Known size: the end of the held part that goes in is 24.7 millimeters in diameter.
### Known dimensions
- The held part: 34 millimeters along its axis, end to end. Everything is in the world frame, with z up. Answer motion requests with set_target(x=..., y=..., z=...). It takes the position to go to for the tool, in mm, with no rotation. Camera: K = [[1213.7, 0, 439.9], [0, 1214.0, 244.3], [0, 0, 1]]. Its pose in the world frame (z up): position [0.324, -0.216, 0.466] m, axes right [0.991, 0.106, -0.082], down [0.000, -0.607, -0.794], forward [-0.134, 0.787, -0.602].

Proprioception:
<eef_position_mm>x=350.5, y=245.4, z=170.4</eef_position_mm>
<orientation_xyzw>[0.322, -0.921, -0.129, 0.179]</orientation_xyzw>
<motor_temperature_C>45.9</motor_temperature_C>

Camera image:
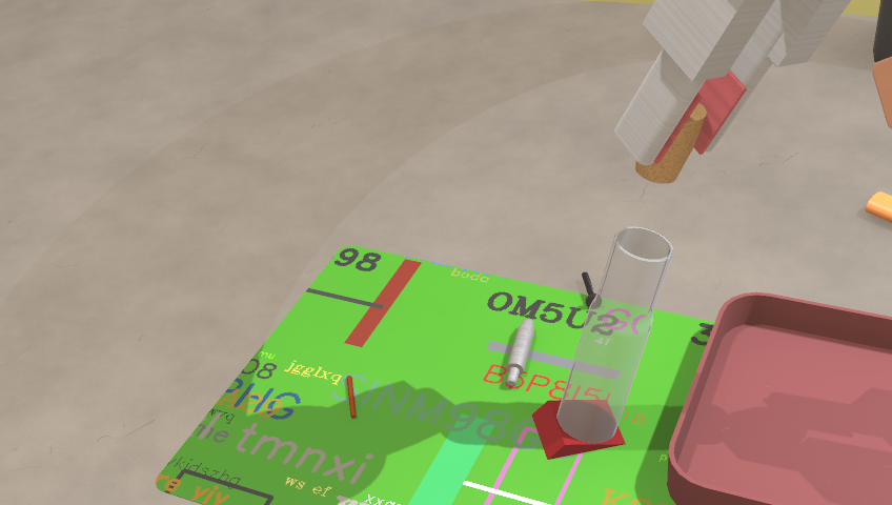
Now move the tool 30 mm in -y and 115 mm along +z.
set_target(x=350.5, y=215.4, z=285.4)
